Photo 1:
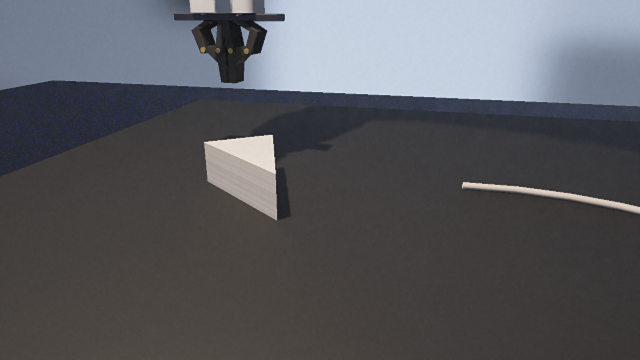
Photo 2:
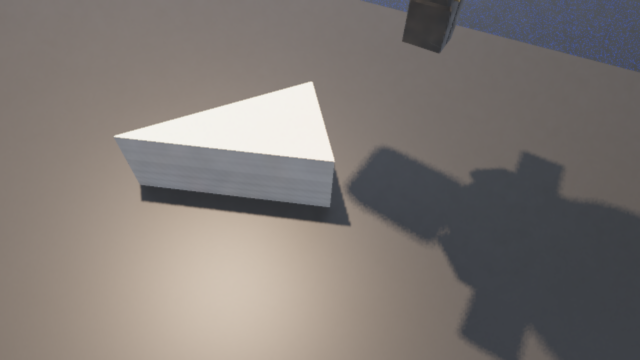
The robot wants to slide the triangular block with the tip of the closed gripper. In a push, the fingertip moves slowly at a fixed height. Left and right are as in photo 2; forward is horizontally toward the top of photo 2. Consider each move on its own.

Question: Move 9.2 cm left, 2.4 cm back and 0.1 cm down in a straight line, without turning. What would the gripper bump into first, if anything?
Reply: Nothing

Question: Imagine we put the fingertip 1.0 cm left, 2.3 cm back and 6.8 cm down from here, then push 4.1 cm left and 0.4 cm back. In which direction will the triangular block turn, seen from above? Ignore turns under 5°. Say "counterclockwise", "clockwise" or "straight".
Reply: clockwise

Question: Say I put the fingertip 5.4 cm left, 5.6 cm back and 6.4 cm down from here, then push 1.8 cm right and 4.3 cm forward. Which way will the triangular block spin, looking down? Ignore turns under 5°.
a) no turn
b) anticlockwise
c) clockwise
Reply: b

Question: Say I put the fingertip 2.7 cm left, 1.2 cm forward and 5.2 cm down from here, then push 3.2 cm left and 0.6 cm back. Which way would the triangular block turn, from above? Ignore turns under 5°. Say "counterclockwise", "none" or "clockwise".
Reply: counterclockwise

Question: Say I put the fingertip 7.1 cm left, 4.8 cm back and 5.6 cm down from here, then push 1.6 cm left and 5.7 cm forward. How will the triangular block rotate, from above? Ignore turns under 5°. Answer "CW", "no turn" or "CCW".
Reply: CW

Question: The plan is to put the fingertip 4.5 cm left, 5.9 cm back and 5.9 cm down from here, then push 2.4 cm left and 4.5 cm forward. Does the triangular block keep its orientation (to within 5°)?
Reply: No
